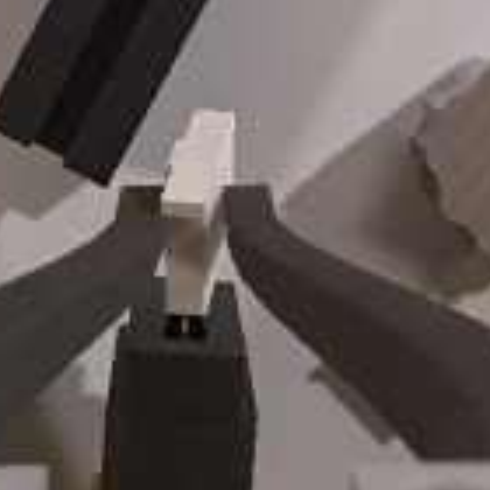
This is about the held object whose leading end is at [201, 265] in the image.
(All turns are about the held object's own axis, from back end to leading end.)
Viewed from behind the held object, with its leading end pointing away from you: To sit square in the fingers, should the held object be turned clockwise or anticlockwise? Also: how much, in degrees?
Anticlockwise, 10°
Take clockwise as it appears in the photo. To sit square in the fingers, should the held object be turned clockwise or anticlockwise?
Anticlockwise
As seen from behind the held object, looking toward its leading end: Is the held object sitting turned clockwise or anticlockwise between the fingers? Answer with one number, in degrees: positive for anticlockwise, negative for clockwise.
-10
